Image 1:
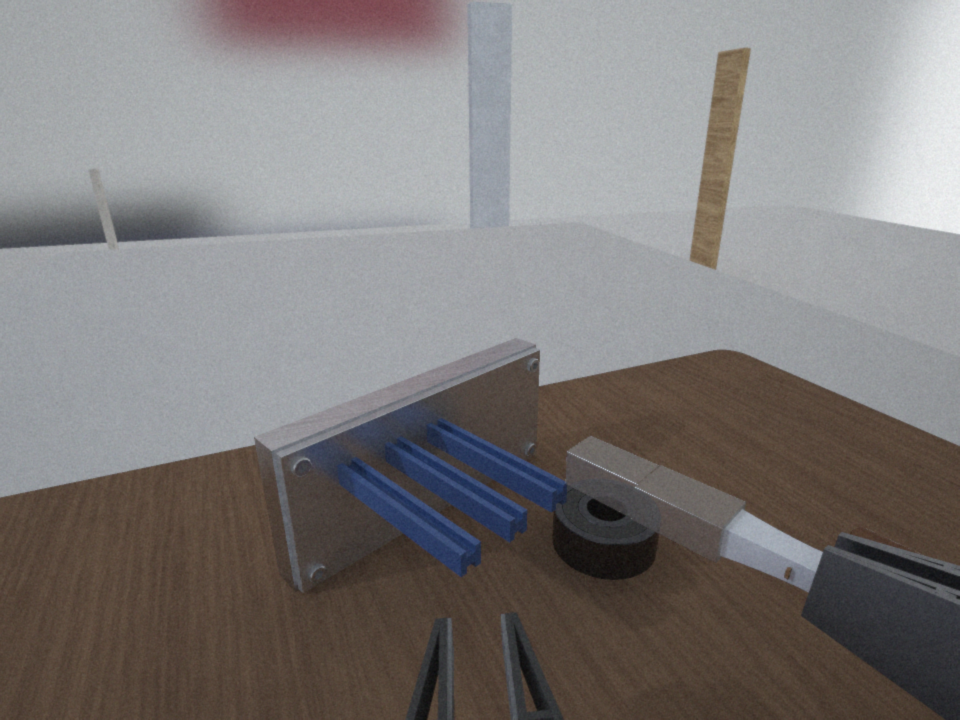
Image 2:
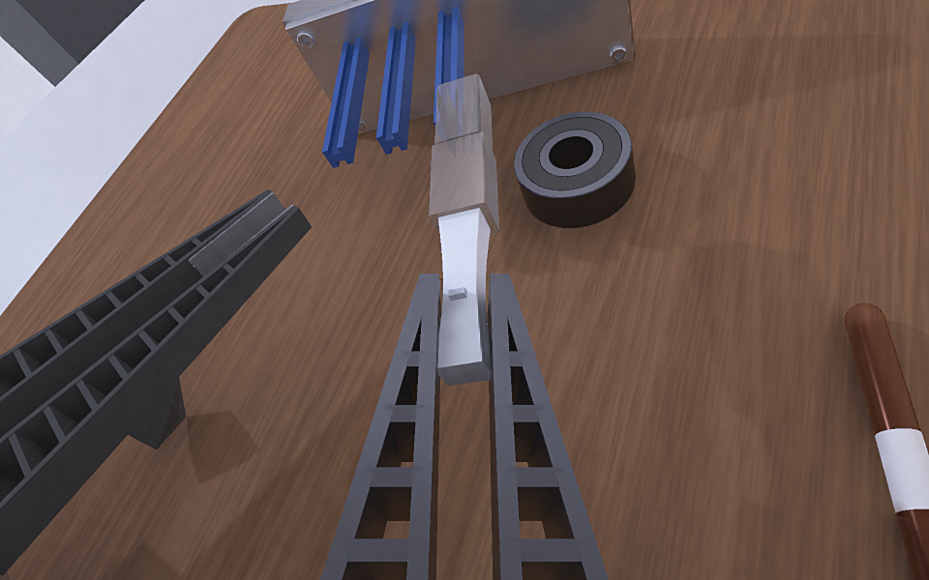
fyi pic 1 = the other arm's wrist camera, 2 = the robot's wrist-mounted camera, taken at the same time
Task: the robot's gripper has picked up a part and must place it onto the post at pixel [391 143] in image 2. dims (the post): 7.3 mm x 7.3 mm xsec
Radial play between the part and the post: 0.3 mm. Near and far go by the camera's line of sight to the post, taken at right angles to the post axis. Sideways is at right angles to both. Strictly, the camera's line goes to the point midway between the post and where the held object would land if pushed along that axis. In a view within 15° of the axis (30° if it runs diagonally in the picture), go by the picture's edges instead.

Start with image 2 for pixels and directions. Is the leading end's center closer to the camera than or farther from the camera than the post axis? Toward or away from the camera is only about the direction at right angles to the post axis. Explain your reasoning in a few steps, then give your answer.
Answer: Image 2: leading end at (464, 96), post at (391, 143)
Image 1: leading end at (578, 459), post at (518, 526)
Let g be the gap along the axis, d the offset away from image 2's camera, and s the offset to the right in image 2
s ≈ 20.9 mm
In image 2 it looks -15.8 mm out along the axis: 0.68 g + 0.73 d - 0.06 s = -15.8
In image 1 it looks -26.6 mm across the axis (down is positive): 0.92 d - 0.39 s = -26.6
Solving: g = 0.1 mm, d = -20.1 mm
So: Closer
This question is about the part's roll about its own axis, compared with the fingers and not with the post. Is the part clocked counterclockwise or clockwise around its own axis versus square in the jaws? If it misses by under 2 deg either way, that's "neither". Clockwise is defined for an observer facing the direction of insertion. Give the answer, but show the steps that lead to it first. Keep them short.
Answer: Across its leading end, its midline runs from (444, 102) to (485, 90)
Square in the fingers, that would run from (442, 96) to (486, 96)
So it's rolled about 20° counterclockwise
So: Counterclockwise
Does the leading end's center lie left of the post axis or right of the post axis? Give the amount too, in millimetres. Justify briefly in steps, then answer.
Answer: Leading end at (464, 96), post at (391, 143)
Gap along the axis ≈ 0.2 mm
Pushed straight on, it lands at (464, 96)
Its miss has a component of 69.9 px right
Scale that way ≈ 3.35 px/mm
Offset = 69.9 / 3.35 = 20.9 mm
So: Right, 20.9 mm
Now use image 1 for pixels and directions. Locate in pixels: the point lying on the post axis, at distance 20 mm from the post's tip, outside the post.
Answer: (575, 561)
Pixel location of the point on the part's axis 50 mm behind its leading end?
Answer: (740, 536)
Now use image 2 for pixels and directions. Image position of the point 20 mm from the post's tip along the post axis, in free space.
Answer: (387, 190)
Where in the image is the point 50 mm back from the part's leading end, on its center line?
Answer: (464, 231)
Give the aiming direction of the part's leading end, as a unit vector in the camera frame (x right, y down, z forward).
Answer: [0.00, -0.83, 0.56]
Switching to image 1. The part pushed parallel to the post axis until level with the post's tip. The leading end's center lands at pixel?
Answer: (577, 459)
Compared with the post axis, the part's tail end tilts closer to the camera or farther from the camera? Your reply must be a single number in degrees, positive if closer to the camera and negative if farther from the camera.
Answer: 0
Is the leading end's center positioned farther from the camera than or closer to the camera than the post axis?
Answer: Farther
